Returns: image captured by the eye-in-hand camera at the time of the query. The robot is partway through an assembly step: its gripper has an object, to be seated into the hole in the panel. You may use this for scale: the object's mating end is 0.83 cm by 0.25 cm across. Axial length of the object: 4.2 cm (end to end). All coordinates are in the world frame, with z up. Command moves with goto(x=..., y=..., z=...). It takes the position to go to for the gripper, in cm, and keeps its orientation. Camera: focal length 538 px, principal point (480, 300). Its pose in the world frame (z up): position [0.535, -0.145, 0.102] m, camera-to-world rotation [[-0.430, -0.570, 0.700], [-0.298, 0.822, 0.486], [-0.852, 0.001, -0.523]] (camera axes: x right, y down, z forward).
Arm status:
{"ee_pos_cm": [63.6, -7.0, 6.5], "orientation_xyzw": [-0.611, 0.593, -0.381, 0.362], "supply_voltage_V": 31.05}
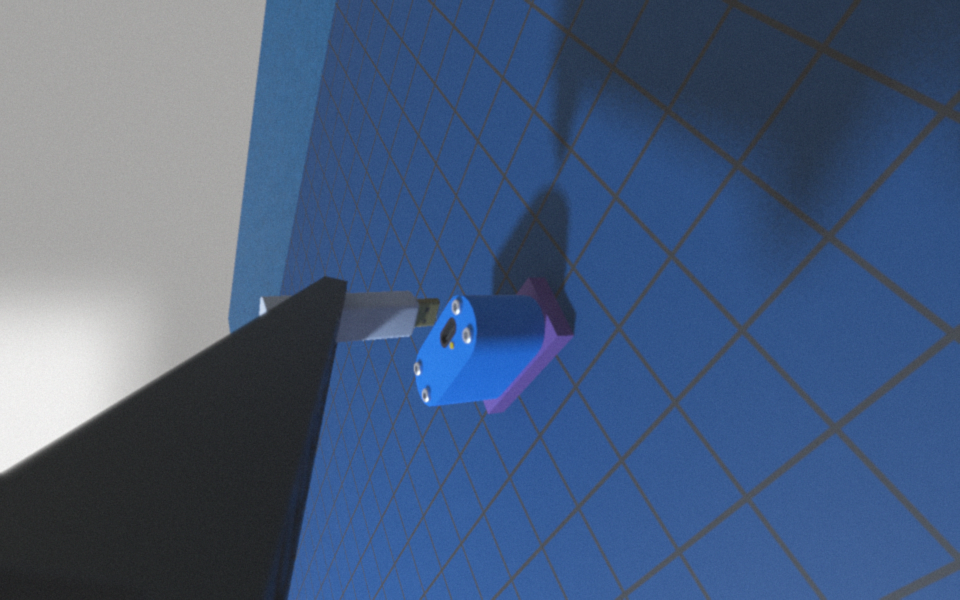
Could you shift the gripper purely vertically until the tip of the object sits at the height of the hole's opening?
goto(x=63.6, y=-7.0, z=5.5)
